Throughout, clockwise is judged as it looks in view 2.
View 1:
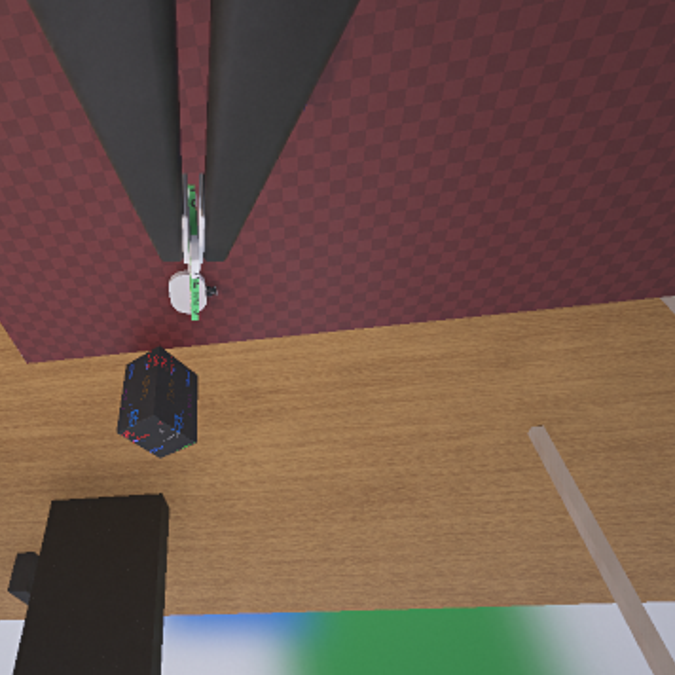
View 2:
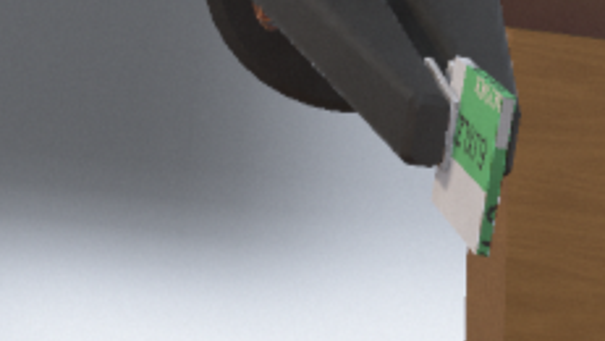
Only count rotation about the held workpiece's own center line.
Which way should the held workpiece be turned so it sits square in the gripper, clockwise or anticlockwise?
anticlockwise
